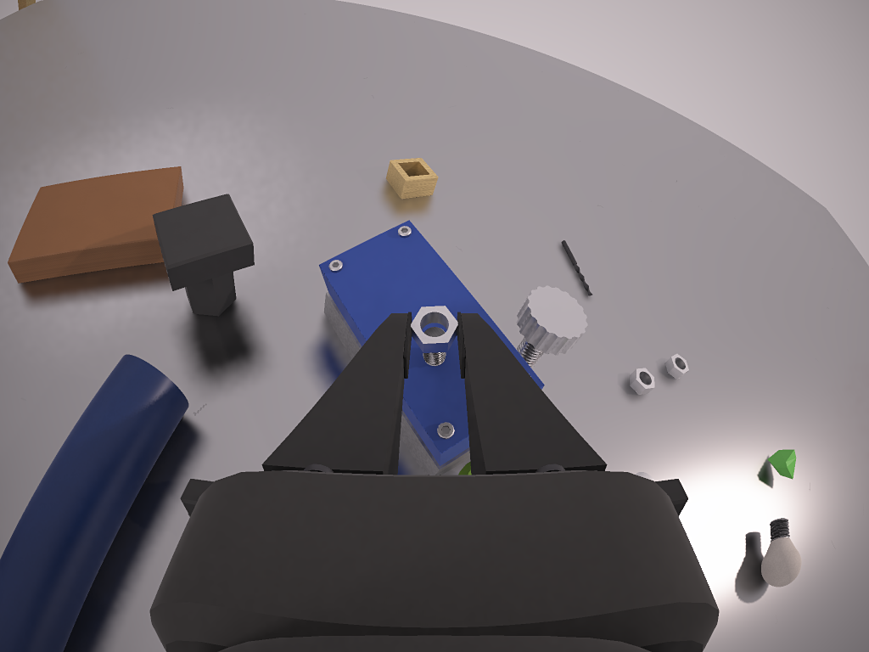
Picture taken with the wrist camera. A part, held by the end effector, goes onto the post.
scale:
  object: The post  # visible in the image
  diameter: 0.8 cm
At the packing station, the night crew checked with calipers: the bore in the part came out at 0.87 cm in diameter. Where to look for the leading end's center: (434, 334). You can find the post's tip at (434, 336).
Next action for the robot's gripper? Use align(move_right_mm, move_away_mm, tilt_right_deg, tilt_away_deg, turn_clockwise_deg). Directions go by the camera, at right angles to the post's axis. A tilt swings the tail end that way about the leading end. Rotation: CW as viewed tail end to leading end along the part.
align(0.0, -0.1, 0, 0, 0)

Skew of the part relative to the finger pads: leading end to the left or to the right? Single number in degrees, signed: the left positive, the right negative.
0
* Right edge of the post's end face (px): (446, 336)
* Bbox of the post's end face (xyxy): [422, 326, 446, 347]
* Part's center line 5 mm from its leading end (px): (434, 327)
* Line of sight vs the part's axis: 28 degrees
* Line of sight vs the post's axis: 28 degrees
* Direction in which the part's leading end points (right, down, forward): [0.00, 0.48, 0.87]
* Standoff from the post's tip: 1.2 mm
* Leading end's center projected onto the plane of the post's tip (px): (434, 336)
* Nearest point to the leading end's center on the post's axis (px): (434, 335)
